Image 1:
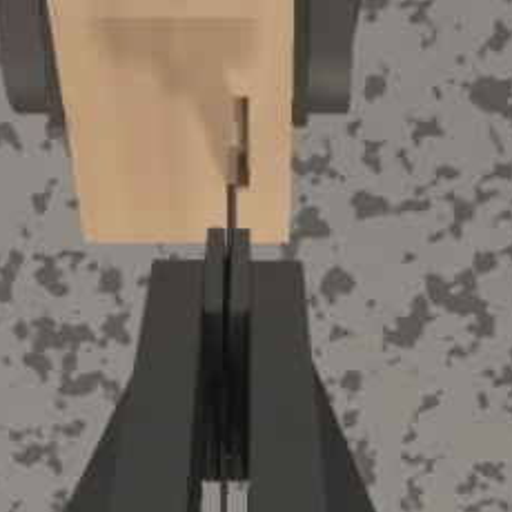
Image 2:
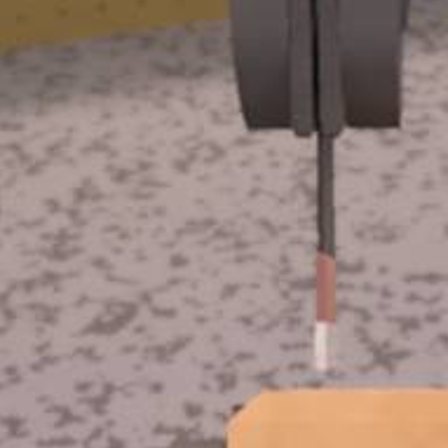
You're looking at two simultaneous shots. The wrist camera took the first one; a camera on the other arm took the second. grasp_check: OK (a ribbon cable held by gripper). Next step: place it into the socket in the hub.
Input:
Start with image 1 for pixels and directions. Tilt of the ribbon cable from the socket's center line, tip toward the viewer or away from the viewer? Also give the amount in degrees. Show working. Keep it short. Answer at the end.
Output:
Tip at (233, 168)
30 mm back along its center line: (227, 372)
If it were straight, that would be at (227, 378)
The difference has a component of 5.7 px toward the viewer
At about 6.59 px/mm, that's 5.7 / 6.59 = 0.9 mm
Its back end leans asin(0.9 / 30) = 2° that way, so its tip points away from the viewer
So: 2 degrees away
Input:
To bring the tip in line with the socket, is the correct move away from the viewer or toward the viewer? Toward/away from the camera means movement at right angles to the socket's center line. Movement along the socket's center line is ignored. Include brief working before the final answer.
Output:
Image 1: tip at (233, 168), socket at (241, 145)
Image 2: tip at (327, 367), socket at (316, 390)
Let g be the gap along the axis, d the offset away from image 1's camera, and s the offset to the right in image 1
s ≈ -0.9 mm
In image 1 it looks 2.6 mm out along the axis: 0.65 g + 0.76 d = 2.6
In image 2 it looks 2.1 mm out along the axis: 1.0 g + 0.01 d = 2.1
Solving: g = 2.1 mm, d = 1.6 mm
So: Toward
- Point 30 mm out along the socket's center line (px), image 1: (237, 351)
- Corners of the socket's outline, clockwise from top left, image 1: (234, 98), (247, 98), (249, 189), (236, 189)
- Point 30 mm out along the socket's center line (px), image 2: (314, 55)
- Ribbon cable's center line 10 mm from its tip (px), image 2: (326, 258)
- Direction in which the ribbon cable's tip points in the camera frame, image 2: [0.00, 0.99, 0.11]
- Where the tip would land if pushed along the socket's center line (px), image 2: (327, 390)
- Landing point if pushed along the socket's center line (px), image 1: (233, 155)
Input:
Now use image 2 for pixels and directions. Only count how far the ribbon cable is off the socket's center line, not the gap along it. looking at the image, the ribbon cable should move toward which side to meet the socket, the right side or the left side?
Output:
the left side
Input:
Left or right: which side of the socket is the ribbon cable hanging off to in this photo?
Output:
right
